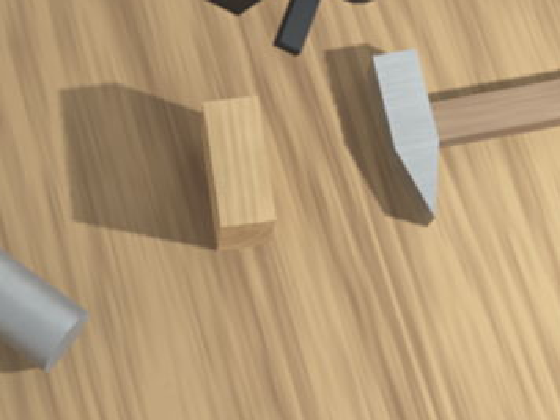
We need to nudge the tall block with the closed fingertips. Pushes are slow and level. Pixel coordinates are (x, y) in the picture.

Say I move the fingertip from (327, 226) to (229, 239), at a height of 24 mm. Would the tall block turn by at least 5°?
Yes.
